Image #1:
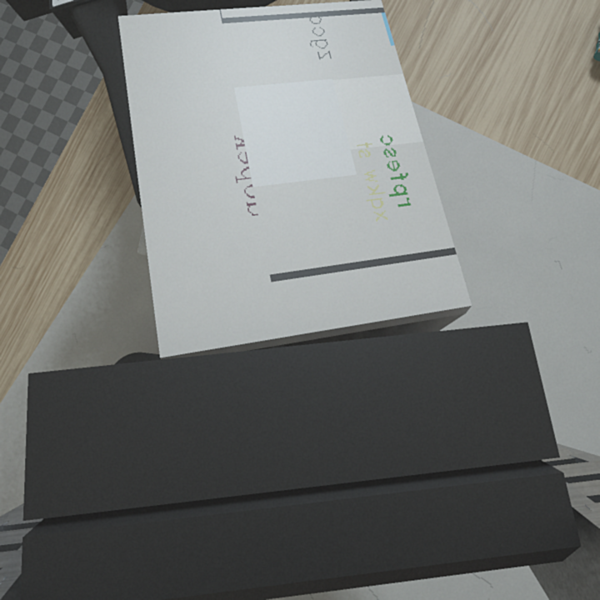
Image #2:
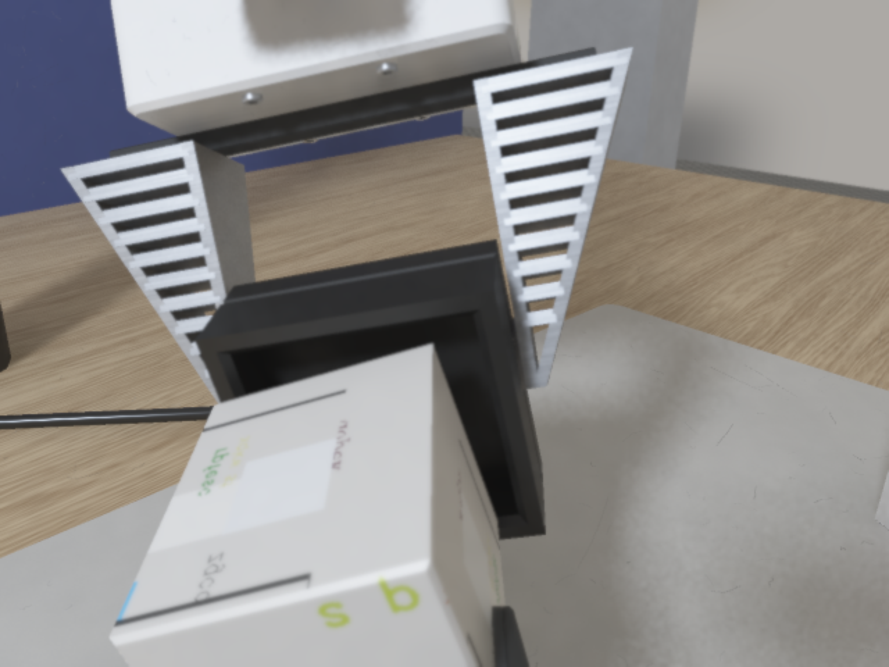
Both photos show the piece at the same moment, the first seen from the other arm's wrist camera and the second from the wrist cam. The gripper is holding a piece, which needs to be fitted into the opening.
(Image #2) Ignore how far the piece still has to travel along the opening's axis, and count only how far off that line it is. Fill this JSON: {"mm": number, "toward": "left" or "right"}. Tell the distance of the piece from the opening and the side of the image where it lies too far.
{"mm": 2.9, "toward": "left"}
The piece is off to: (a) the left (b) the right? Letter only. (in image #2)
a
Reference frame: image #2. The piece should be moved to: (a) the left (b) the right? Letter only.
b
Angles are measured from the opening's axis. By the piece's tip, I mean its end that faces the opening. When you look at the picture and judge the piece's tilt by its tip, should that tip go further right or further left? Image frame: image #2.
The tip should go further right.
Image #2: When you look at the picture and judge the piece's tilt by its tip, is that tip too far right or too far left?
The tip is too far left.
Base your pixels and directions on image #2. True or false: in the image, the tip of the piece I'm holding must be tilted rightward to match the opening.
True
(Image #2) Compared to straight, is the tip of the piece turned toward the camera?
No
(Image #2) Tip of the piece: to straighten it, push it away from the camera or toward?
Toward
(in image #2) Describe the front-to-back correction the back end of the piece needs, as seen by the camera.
Leaning away from the camera
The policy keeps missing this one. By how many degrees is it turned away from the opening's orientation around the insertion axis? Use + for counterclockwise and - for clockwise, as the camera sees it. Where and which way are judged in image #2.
5°
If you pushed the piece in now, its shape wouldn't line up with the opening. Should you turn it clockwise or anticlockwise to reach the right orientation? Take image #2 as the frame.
Turn it clockwise.
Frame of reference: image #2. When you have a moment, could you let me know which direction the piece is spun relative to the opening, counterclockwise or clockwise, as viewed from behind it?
Counterclockwise
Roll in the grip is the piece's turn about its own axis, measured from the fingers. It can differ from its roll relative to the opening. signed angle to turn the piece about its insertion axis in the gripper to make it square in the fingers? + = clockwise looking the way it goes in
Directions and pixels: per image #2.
+16°
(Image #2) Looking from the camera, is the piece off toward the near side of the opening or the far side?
Far side
